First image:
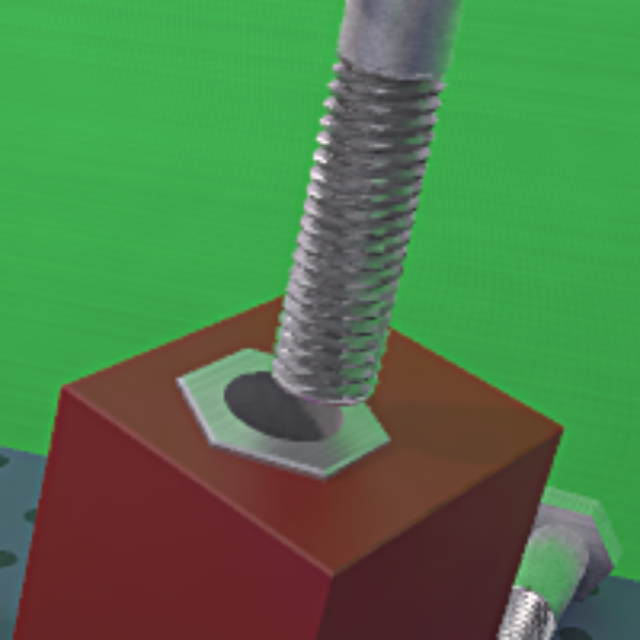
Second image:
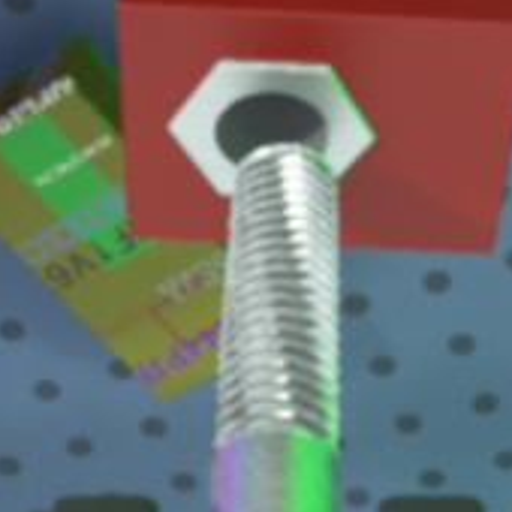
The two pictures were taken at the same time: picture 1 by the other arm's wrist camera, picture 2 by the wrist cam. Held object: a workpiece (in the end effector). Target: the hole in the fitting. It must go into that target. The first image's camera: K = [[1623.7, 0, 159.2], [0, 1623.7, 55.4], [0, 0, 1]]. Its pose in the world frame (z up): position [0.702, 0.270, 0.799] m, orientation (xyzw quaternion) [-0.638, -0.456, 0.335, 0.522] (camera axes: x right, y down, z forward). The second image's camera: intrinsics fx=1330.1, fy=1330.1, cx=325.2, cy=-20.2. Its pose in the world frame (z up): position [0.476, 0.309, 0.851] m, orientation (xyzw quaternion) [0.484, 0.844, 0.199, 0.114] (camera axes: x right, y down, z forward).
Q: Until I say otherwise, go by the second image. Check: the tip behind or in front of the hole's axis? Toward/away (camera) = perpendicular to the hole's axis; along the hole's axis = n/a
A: Behind
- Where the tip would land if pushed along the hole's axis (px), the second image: [286, 153]
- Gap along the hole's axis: 4.3 mm
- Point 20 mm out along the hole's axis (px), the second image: [263, 268]
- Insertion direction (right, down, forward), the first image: [-0.18, 0.92, 0.35]
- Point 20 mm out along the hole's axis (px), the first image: [323, 246]
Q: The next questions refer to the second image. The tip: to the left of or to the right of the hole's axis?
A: Right
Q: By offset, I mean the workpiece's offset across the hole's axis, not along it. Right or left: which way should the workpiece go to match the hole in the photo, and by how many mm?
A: Left, 1.9 mm
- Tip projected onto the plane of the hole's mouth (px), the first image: [313, 413]
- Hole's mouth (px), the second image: [271, 135]
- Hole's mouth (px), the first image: [283, 405]
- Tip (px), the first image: [321, 380]
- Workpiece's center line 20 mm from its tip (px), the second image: [280, 314]
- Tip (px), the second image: [285, 179]
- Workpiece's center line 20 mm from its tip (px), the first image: [358, 215]
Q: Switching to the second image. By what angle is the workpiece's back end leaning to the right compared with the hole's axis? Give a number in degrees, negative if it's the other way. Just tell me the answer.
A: 0
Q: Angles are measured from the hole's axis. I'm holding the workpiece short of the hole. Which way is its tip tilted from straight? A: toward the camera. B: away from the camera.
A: B
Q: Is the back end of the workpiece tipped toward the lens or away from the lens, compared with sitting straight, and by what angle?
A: Toward the lens, 2°
